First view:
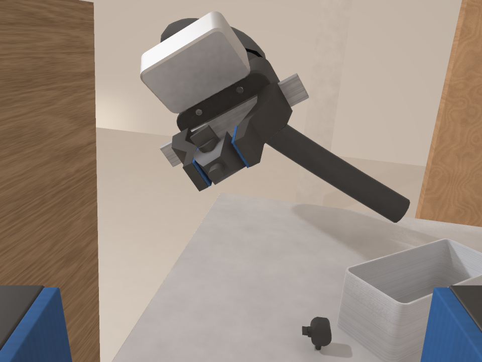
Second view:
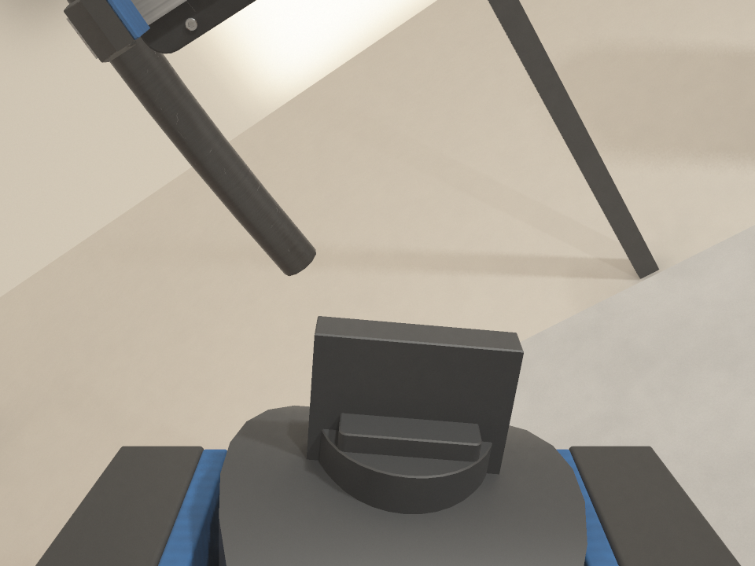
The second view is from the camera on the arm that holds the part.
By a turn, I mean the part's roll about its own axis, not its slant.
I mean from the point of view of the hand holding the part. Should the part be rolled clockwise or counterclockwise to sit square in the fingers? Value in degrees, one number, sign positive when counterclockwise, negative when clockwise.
+5
